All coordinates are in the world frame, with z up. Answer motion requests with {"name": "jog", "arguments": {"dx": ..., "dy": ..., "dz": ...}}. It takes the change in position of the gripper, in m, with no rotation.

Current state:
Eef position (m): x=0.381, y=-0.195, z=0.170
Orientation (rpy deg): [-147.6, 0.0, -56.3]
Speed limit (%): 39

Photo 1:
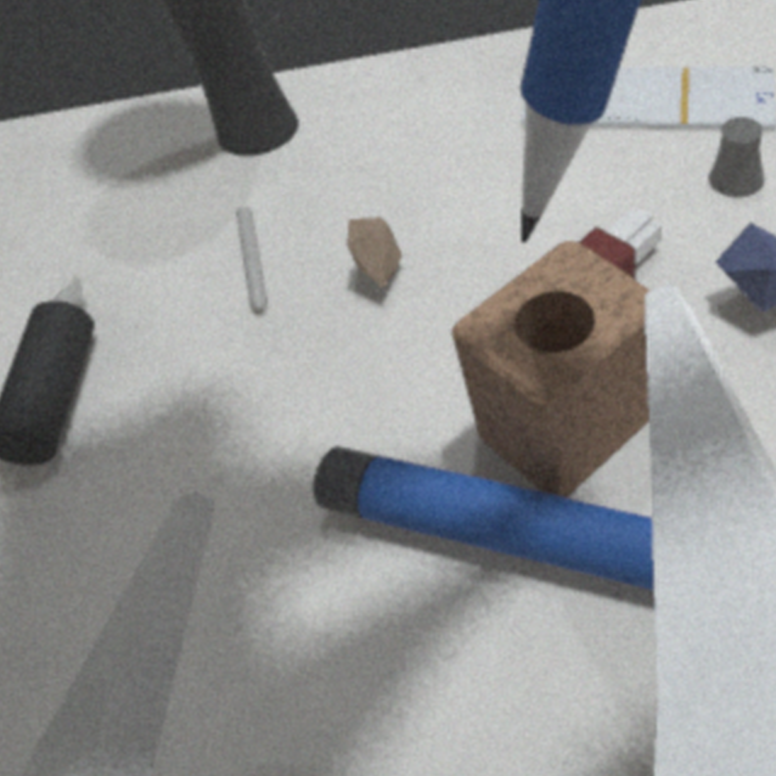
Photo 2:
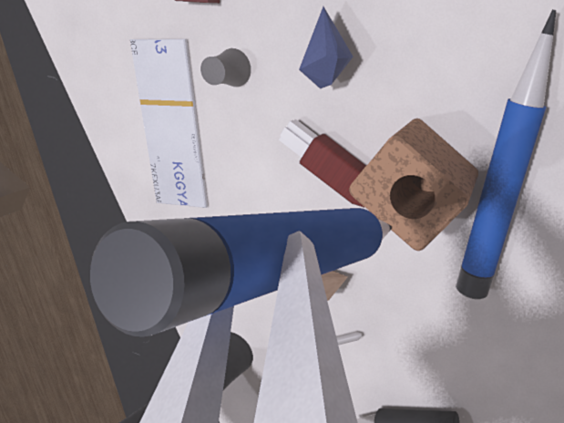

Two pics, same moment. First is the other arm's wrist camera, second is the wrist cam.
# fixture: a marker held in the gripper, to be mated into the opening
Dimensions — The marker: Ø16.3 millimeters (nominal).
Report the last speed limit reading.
39%
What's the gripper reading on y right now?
-0.195
